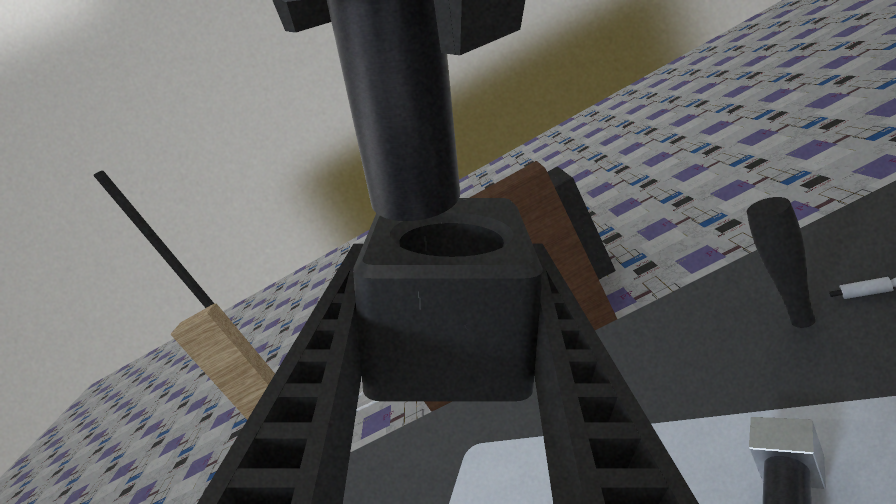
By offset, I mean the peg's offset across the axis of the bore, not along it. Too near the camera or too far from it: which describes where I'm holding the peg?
Too near the camera.
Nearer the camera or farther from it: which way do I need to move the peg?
Farther from it.
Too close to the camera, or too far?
Too close.
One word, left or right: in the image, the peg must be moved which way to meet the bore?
right
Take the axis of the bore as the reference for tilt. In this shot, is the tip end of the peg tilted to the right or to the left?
It's tilted to the right.
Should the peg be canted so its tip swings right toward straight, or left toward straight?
Left
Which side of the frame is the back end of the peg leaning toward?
Left
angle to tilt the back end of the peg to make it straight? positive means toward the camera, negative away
-13°
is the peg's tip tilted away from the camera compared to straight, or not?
yes
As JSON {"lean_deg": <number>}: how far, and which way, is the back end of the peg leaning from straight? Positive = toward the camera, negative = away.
{"lean_deg": 13}
